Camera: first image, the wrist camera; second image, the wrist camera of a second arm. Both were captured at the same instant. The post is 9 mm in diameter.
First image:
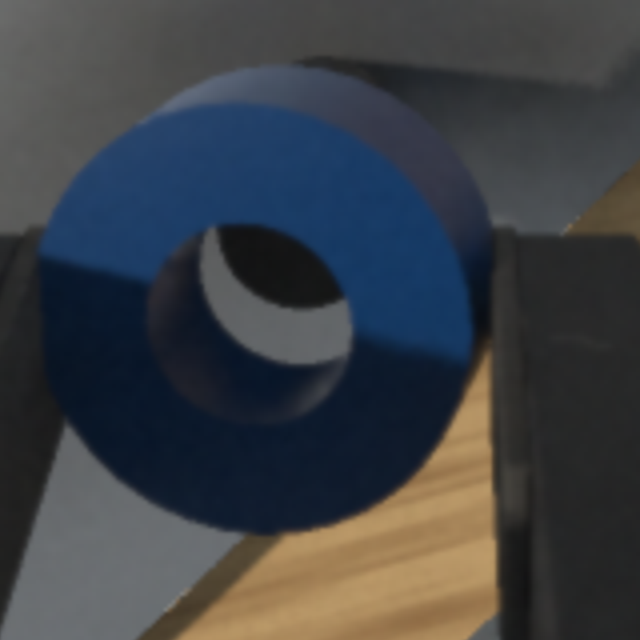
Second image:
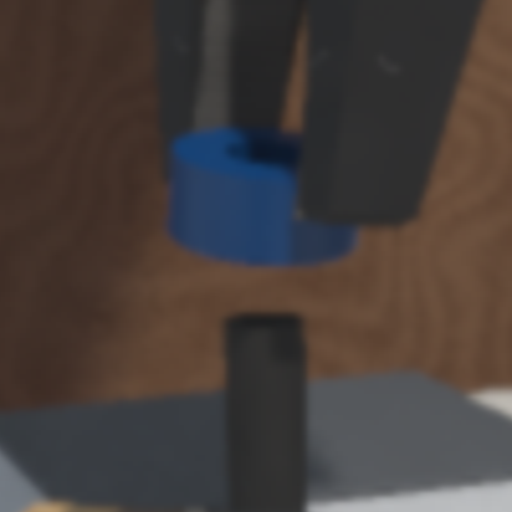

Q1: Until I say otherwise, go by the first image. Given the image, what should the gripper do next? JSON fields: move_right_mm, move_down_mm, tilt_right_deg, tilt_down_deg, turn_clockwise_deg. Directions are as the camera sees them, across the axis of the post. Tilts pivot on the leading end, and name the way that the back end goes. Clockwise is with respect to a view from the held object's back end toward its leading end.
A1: {"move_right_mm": -0.2, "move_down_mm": 0.0, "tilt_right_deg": 10, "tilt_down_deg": -1, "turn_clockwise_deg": 0}
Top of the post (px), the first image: [301, 228]
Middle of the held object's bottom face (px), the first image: [295, 271]
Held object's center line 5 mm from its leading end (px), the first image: [270, 299]
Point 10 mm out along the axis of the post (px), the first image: [290, 277]
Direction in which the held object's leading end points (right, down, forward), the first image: [0.17, -0.30, 0.94]
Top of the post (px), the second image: [264, 318]
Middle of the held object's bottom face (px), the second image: [262, 237]
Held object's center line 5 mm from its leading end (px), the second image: [266, 192]
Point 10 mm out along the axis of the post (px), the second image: [262, 226]
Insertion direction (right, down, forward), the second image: [0.04, 0.94, 0.33]
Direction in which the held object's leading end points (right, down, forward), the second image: [-0.05, 0.88, 0.47]
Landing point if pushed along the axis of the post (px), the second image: [263, 318]
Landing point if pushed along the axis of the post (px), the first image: [304, 227]
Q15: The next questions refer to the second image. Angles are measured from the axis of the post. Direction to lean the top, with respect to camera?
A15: Away from the camera.
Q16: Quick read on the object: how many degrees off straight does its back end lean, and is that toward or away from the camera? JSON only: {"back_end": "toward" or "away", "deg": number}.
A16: {"back_end": "toward", "deg": 8}
